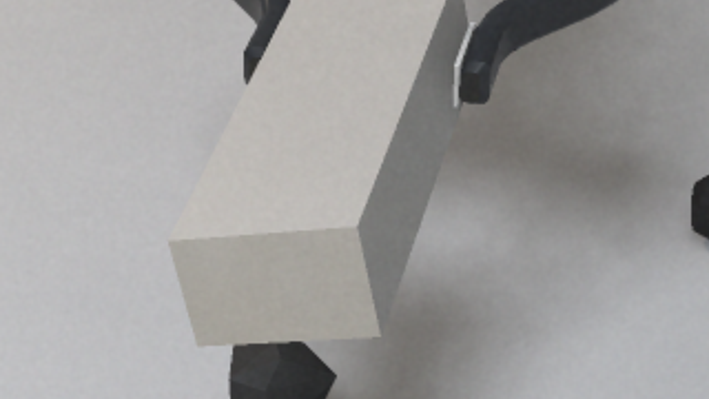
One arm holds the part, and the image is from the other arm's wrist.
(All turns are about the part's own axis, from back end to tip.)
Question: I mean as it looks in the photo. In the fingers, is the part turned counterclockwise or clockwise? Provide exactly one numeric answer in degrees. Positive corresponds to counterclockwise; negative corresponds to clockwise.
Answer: +11
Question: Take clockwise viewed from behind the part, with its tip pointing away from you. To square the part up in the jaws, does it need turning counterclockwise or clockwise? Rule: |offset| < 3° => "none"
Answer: Counterclockwise
